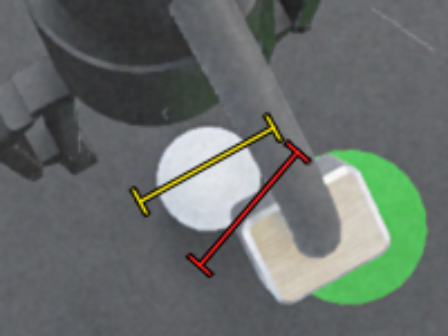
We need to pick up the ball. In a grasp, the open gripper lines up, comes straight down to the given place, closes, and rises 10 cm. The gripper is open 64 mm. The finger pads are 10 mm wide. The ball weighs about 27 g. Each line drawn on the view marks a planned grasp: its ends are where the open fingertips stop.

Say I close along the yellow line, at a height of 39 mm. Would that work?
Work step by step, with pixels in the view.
Open fingertips: (139, 201) and (273, 128)
Way in: clear.
The fingers overlap it by 5 mm from their tips.
They meet a corner or a slope.
That's too steep for friction to hold.
Answer: No
